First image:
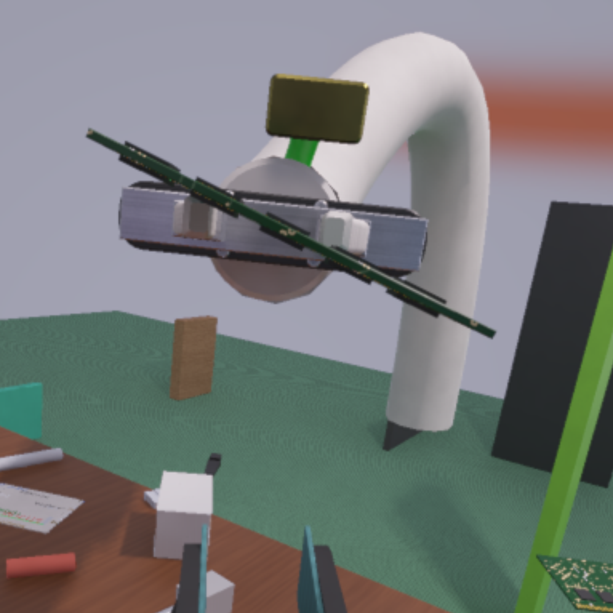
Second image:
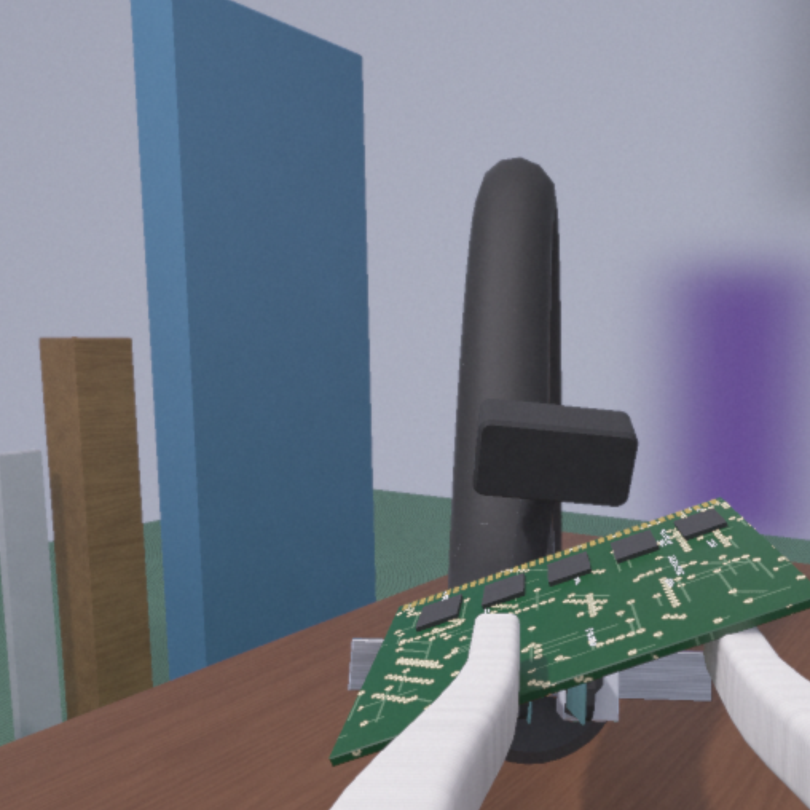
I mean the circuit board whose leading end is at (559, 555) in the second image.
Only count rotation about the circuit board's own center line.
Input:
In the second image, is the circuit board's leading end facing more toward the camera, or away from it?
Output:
away
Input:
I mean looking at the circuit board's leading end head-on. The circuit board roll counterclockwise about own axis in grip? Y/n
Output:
no
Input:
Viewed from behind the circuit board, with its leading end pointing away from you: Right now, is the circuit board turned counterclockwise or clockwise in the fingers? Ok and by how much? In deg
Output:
counterclockwise, 19°
